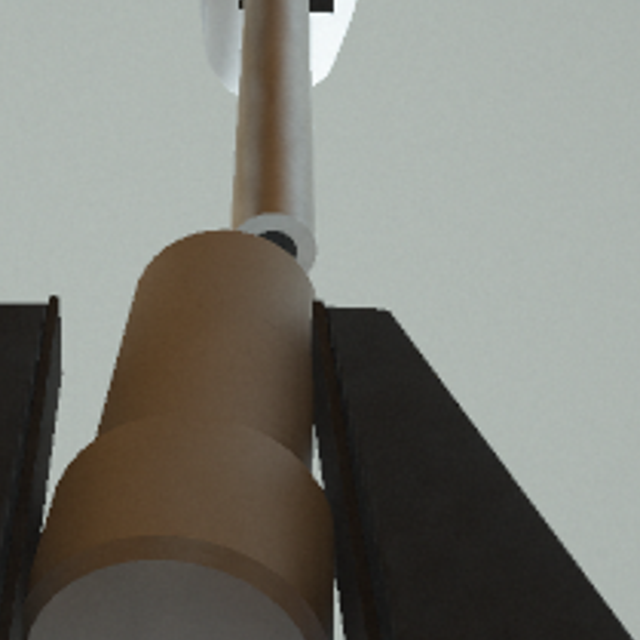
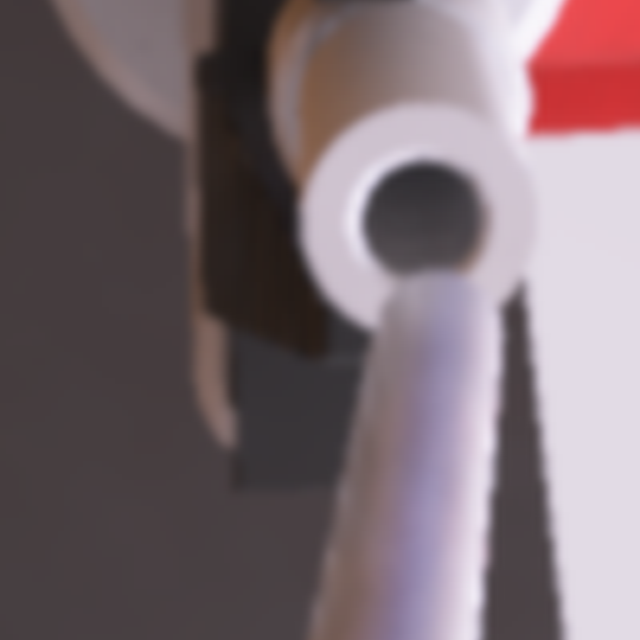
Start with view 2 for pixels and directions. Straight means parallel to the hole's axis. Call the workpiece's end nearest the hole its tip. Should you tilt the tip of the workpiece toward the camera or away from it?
toward
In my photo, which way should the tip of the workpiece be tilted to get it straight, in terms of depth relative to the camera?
Toward the camera
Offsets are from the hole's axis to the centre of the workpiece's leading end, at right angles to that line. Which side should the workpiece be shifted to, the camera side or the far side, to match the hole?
The camera side, 3.0 mm.
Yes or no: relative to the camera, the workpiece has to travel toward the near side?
Yes
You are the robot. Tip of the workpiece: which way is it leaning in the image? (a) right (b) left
a
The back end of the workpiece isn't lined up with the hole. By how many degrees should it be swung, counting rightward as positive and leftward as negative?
+5°
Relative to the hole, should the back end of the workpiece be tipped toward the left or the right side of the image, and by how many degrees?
Toward the right side, 5 degrees
